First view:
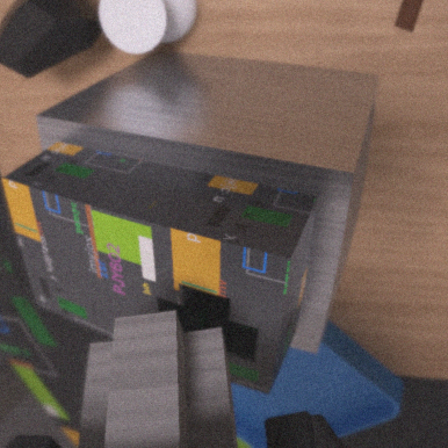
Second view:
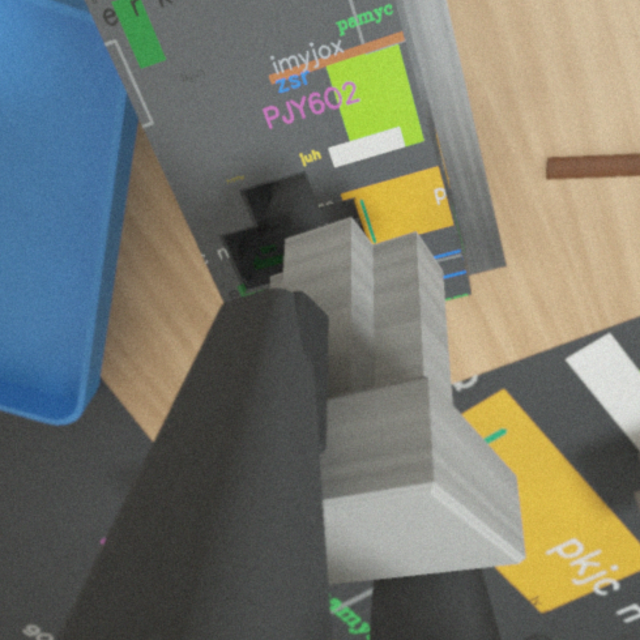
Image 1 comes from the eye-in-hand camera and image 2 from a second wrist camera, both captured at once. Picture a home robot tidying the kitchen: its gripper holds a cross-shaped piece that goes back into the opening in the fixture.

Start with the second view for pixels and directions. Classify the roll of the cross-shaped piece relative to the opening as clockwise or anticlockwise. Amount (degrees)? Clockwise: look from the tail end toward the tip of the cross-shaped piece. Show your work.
Across its tip, its midline runs from (288, 293) to (430, 251)
Matched to the opening, that would run from (283, 288) to (433, 258)
So it's rolled about 8° anticlockwise
Answer: anticlockwise, 8°

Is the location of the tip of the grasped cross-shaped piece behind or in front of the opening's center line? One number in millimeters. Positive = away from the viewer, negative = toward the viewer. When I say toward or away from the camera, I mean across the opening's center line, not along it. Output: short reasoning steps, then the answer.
The second view: tip at (356, 273), opening at (297, 247)
The first view: tip at (160, 352), opening at (204, 330)
Let g be the gap along the axis, d the offset away from the second view's camera, and s the offset to the right in the second view
s ≈ 11.7 mm
In the second view it looks 0.7 mm out along the axis: 0.43 g + 0.9 d - 0.08 s = 0.7
In the first view it looks 8.9 mm out along the axis: 0.8 g + 0.13 d - 0.58 s = 8.9
Solving: g = 20.9 mm, d = -8.2 mm
Answer: -8.2

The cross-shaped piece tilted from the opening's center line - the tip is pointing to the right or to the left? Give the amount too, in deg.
left, 11°

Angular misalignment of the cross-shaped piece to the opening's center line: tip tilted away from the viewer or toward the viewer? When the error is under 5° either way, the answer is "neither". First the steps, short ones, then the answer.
If it were straight, the cross-shaped piece would be seen about 26° from end-on
It's seen about 54° from end-on
Its tail end leans 54 - 26 = 28° away from the viewer, so its tip points toward the viewer
Answer: toward
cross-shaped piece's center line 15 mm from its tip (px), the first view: (160, 414)
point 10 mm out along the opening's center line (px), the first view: (187, 357)
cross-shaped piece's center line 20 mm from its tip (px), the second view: (356, 376)
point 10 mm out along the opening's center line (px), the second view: (290, 269)
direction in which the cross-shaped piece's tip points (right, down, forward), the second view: [0.00, -0.87, 0.49]
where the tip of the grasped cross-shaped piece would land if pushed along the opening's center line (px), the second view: (364, 227)
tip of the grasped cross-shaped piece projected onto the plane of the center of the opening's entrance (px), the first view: (202, 291)
